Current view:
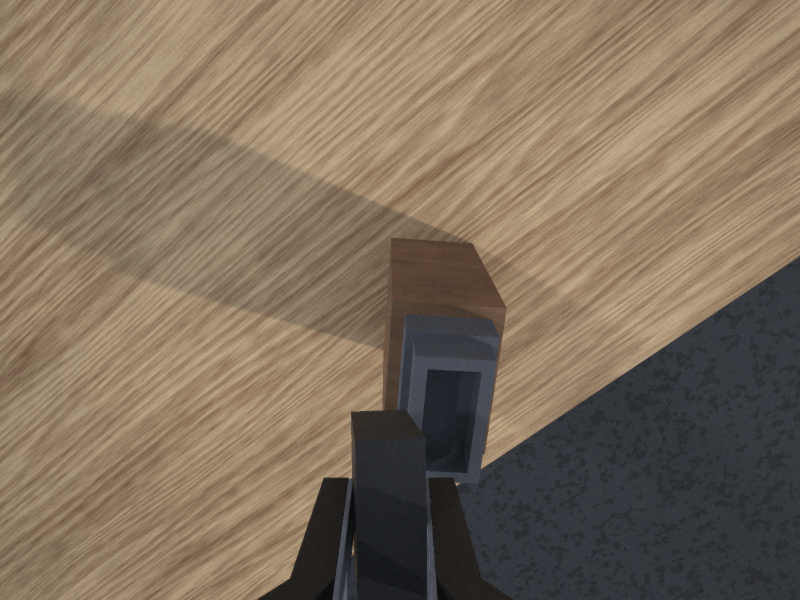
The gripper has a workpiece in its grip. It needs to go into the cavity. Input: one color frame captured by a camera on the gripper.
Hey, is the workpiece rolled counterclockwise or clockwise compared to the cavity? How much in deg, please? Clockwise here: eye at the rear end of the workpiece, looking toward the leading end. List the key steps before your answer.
Across its leading end, its midline runs from x=352, y=476 to x=406, y=473
Matched to the cavity, that would run from x=352, y=474 to x=406, y=475
So it's rolled about 4° counterclockwise
So: 4° counterclockwise
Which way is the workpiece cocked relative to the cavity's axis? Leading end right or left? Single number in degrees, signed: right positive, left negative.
-7
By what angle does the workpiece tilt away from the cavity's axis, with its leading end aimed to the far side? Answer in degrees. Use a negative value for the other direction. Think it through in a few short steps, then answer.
If it were straight, the workpiece would be seen about 38° from end-on
It's seen about 17° from end-on
Its rear end leans 38 - 17 = 21° to the near side, so its leading end points to the far side
So: 21
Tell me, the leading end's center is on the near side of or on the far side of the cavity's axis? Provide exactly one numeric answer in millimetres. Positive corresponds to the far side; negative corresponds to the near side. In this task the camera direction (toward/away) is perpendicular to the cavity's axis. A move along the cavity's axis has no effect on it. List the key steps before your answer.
Leading end at x=379, y=474, cavity at x=448, y=423
Gap along the axis ≈ 15.5 mm
Pushed straight in, it lands at x=380, y=431
Its miss has a component of 3.6 px to the far side
Scale that way ≈ 3.65 px/mm
Offset = 3.6 / 3.65 = 1.0 mm
So: 1.0
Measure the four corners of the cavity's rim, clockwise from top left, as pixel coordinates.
x=427, y=369, x=481, y=372, x=467, y=473, x=417, y=470
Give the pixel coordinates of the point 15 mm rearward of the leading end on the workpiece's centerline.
x=385, y=498
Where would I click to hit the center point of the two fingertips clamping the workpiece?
x=388, y=501
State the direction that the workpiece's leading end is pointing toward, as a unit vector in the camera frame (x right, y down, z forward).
[-0.11, 0.02, 0.99]
